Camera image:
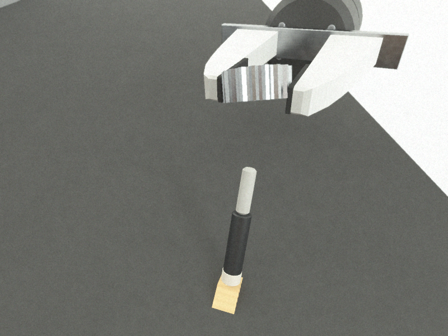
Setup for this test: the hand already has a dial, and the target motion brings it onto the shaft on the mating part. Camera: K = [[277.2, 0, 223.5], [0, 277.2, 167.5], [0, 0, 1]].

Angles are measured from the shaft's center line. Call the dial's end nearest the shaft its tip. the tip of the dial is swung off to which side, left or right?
right
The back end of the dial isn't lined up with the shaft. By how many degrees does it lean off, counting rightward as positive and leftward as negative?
-12°
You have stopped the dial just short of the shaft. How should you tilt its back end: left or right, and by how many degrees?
Right, 12°
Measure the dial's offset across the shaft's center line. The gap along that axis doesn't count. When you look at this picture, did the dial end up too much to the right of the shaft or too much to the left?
left
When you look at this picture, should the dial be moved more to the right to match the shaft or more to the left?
right
